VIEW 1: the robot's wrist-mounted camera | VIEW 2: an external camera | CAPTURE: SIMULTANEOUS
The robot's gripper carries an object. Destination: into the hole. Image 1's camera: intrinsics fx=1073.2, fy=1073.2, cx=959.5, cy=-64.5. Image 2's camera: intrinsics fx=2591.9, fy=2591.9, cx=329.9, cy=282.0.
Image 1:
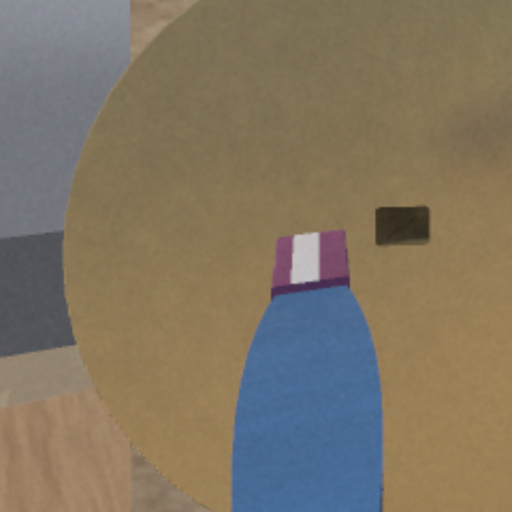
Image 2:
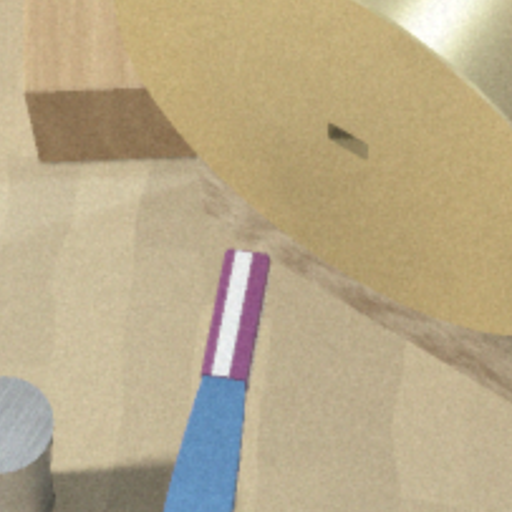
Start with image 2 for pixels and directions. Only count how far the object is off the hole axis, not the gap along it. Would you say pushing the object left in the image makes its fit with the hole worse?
Yes
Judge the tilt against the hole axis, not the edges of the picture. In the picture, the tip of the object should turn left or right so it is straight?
right
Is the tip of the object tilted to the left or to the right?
The tip is tilted to the left.
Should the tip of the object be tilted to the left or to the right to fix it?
The tip should be tilted to the right.
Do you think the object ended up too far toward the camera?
Yes
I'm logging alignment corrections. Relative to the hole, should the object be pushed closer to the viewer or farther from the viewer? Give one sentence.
It should be pushed farther from the viewer.
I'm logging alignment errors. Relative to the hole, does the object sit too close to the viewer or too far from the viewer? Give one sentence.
It sits too close to the viewer.
